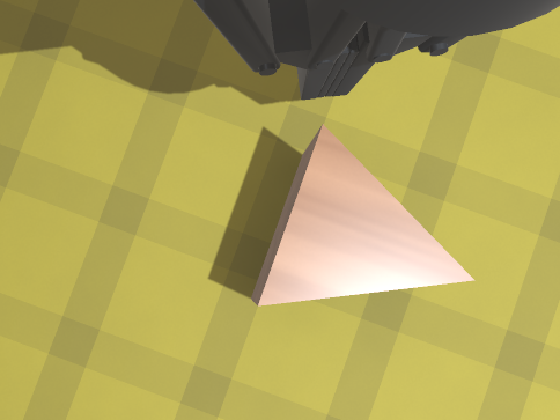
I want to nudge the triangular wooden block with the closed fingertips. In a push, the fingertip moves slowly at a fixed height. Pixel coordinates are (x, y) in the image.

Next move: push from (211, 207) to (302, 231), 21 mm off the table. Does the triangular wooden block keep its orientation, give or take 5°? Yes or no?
Yes
